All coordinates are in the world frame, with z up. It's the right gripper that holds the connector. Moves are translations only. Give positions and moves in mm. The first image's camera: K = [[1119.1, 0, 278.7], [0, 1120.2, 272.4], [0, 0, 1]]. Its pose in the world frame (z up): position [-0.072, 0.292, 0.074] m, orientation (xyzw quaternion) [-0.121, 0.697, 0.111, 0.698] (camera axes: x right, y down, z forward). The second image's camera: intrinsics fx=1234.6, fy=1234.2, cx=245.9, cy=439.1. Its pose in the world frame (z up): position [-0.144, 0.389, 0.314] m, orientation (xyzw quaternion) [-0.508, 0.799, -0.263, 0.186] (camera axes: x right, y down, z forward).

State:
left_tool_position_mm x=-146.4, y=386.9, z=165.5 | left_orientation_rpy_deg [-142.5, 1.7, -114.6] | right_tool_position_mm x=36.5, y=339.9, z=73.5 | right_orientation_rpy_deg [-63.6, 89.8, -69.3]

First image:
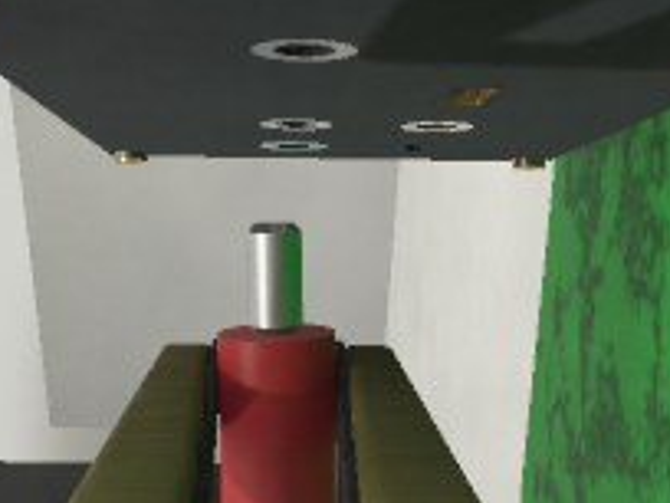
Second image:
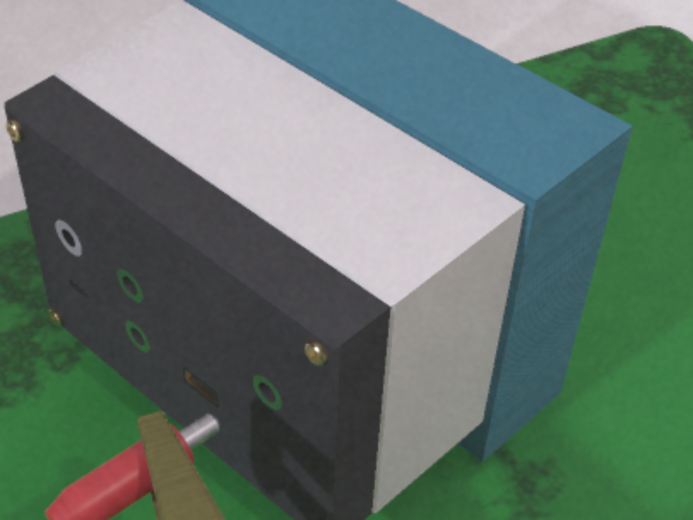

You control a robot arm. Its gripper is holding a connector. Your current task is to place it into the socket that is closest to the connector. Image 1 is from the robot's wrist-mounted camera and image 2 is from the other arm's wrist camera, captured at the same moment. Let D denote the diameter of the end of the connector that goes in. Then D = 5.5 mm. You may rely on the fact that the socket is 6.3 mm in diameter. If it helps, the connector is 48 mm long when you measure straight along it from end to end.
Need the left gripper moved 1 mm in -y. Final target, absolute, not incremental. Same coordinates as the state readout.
x=-146.4, y=385.9, z=165.5
